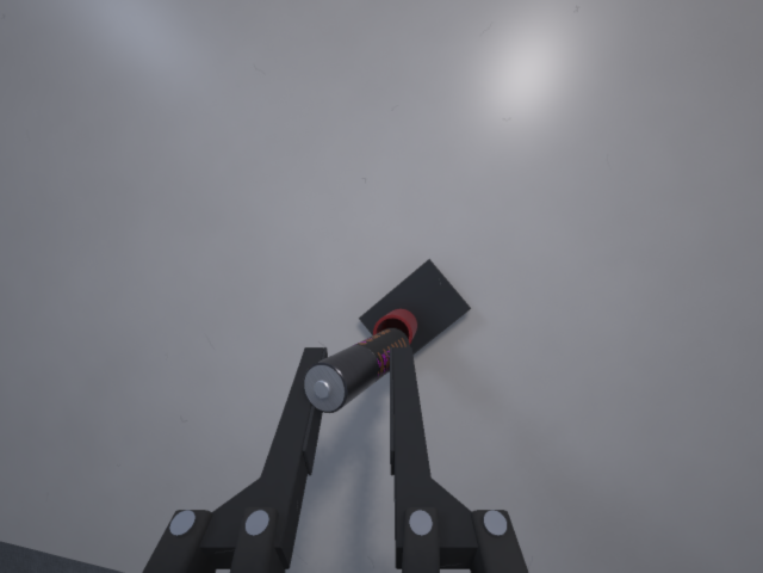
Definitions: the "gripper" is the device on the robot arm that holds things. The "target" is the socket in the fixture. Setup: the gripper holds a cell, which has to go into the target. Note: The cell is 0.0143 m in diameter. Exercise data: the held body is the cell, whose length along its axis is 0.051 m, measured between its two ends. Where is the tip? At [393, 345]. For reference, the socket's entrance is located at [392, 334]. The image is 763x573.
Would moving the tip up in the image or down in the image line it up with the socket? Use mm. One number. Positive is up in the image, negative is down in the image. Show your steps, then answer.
Tip at [393, 345], socket at [392, 334]
Gap along the axis ≈ 11.6 mm
Pushed straight in, it lands at [397, 340]
Its miss has a component of 5.8 px down in the image
Scale that way ≈ 2.28 px/mm
Offset = 5.8 / 2.28 = 2.5 mm
Answer: 2.5

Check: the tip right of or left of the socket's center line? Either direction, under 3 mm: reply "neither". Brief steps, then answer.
Tip at [393, 345], socket at [392, 334]
Gap along the axis ≈ 11.6 mm
Pushed straight in, it lands at [397, 340]
Its miss has a component of 4.6 px right
Scale that way ≈ 2.27 px/mm
Offset = 4.6 / 2.27 = 2.0 mm
Answer: neither

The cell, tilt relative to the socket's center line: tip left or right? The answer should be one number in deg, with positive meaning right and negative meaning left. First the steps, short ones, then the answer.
Tip at [393, 345]
50 mm back along its center line: [323, 388]
If it were straight, that would be at [368, 380]
The difference has a component of 46.4 px left
At about 3.63 px/mm, that's 46.4 / 3.63 = 12.8 mm
Its back end leans asin(12.8 / 50) = 15° that way, so its tip points right
Answer: 15

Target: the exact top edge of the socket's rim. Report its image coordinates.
[392, 317]

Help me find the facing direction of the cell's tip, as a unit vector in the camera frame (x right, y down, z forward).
[0.40, -0.09, 0.91]

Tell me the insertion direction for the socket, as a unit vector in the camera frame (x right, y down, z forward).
[0.15, -0.03, 0.99]

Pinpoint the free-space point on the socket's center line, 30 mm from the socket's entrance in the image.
[380, 347]
